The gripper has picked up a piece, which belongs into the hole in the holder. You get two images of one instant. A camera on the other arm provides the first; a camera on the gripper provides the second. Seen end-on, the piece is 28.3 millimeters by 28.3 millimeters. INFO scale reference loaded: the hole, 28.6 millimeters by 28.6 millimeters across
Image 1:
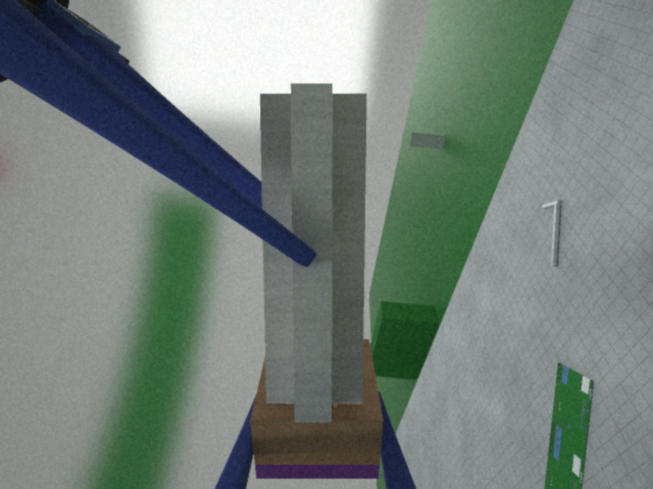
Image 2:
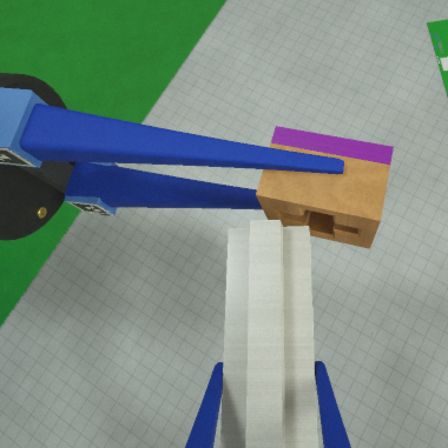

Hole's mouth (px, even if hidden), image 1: (318, 374)
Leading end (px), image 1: (315, 394)
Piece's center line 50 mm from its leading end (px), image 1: (314, 232)
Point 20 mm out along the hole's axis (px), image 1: (317, 326)
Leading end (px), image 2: (270, 230)
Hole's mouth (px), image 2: (318, 224)
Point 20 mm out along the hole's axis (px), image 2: (305, 279)
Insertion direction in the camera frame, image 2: [0.25, -0.90, 0.36]
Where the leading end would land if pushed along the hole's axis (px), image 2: (274, 214)
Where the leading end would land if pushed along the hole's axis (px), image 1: (315, 410)
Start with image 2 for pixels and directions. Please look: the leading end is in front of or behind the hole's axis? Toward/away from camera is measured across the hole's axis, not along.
Behind
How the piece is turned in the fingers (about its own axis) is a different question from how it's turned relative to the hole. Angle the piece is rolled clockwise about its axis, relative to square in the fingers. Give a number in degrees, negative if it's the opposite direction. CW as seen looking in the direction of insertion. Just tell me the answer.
-6
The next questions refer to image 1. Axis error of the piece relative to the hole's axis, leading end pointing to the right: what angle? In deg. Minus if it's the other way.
-1
